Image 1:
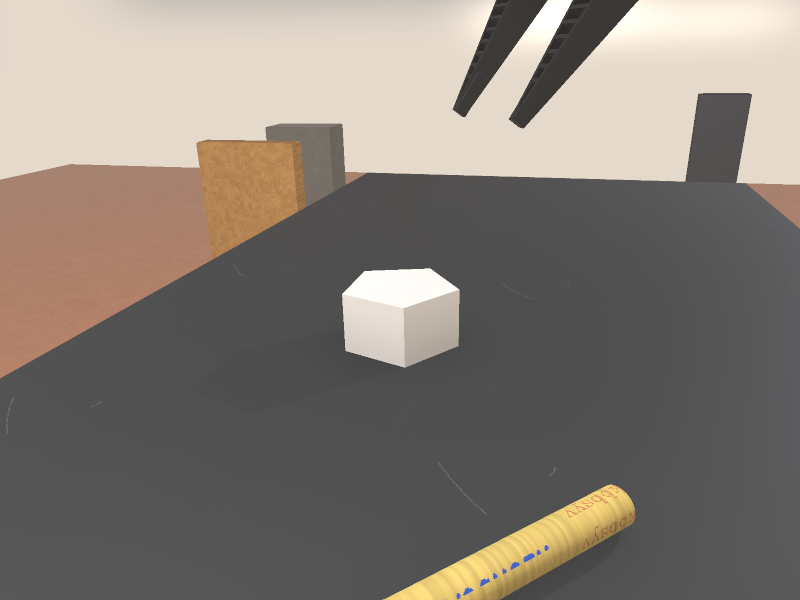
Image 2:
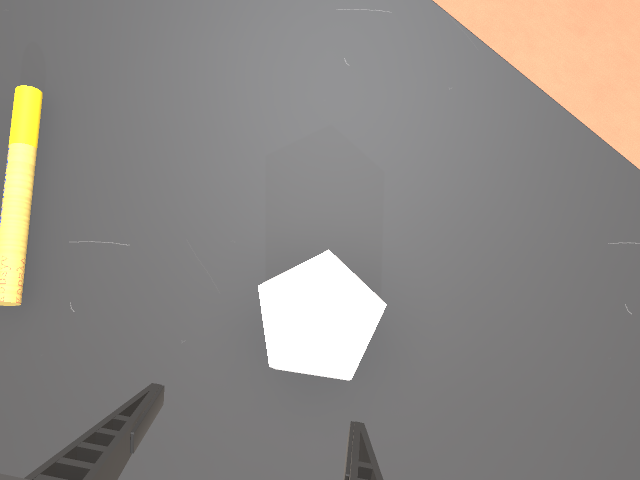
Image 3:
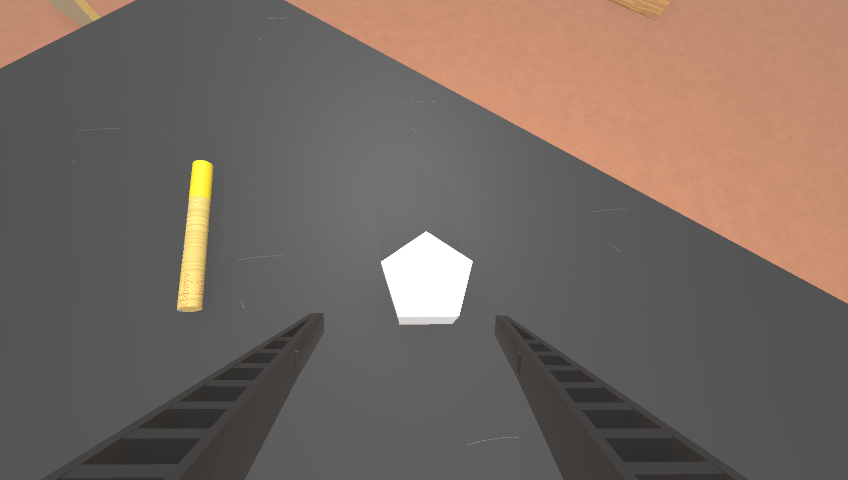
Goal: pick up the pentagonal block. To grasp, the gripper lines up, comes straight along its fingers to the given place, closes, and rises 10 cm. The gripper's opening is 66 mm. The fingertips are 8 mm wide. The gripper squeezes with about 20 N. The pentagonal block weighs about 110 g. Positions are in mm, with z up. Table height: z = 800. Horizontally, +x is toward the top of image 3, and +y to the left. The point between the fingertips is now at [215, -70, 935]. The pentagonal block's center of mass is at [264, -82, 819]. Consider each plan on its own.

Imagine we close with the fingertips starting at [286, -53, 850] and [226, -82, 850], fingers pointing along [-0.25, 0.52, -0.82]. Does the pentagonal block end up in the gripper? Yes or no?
No

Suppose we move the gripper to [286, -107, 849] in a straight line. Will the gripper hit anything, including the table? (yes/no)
no
